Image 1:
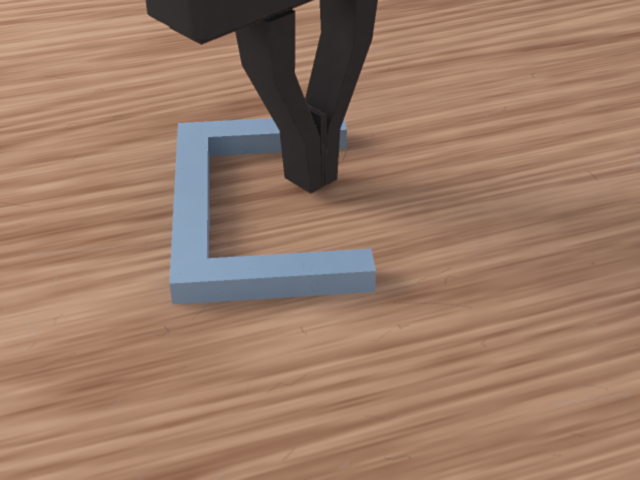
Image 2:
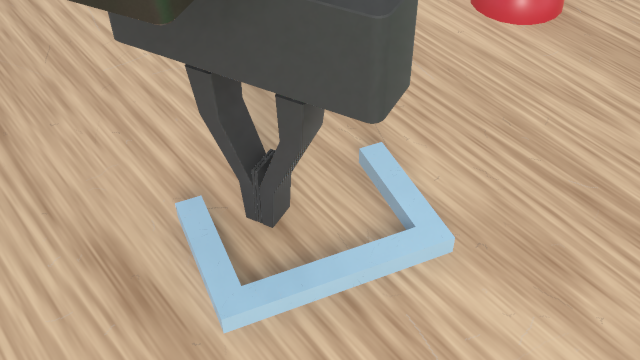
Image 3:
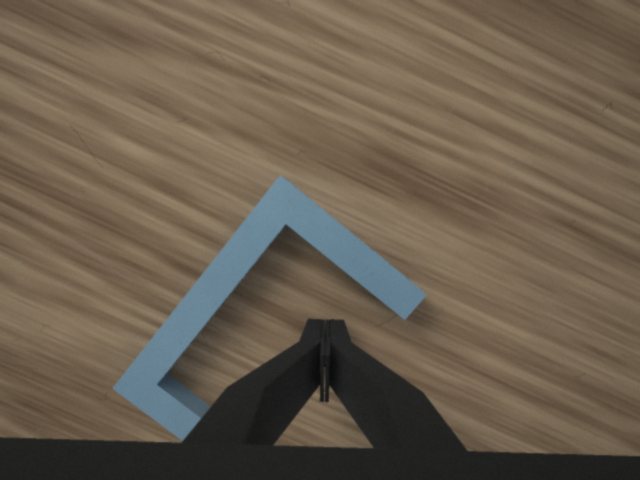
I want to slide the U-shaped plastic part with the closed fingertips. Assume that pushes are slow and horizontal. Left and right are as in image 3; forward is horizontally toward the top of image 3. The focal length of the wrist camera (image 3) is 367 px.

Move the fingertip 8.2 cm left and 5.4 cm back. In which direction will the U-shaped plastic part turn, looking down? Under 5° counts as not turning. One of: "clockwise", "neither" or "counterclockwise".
clockwise

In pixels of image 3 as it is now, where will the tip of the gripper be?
[155, 443]

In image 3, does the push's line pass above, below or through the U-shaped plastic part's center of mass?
Below it

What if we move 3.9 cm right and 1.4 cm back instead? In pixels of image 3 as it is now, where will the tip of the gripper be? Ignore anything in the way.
[408, 367]

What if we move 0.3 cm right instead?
[332, 338]

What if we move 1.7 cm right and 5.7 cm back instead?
[360, 452]
